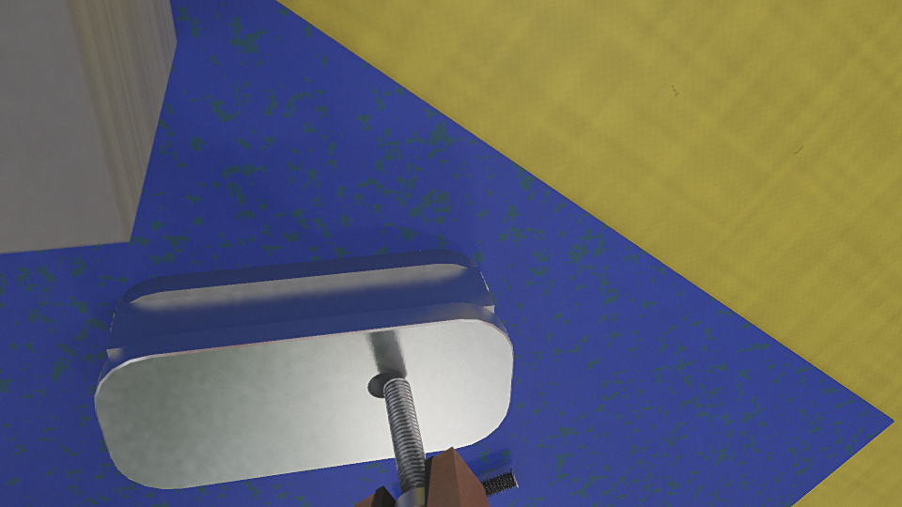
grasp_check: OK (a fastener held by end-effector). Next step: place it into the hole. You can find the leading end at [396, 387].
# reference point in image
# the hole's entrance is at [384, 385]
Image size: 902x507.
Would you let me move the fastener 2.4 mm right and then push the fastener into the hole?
Not yet. That move goes the wrong way. Move the fastener 2.4 mm left. Then slide it straight in.
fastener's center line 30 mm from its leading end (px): [418, 499]
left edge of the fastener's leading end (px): [383, 390]
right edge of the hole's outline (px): [401, 381]
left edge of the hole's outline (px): [367, 389]
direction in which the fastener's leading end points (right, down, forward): [-0.19, -0.55, 0.81]
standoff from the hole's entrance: 1.7 mm
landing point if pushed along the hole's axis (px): [395, 382]
